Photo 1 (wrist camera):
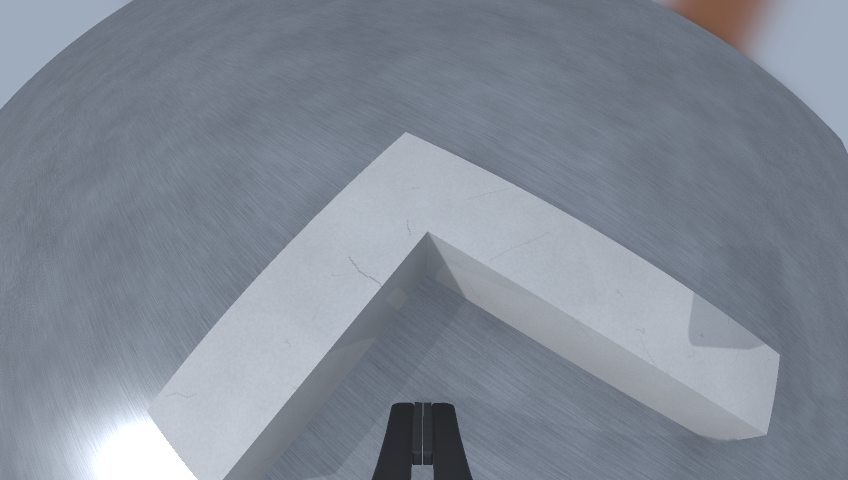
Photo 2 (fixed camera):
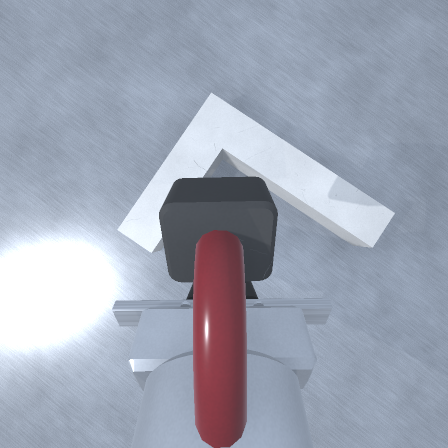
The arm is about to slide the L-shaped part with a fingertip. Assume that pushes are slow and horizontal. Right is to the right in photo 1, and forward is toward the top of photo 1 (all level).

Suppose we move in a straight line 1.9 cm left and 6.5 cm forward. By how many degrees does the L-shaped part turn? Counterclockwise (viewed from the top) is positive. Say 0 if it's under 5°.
-22

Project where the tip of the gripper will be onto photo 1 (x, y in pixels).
(370, 215)

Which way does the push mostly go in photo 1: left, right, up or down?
up

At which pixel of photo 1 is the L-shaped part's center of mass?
(488, 318)

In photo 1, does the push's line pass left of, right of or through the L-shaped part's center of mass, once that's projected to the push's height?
Left of it
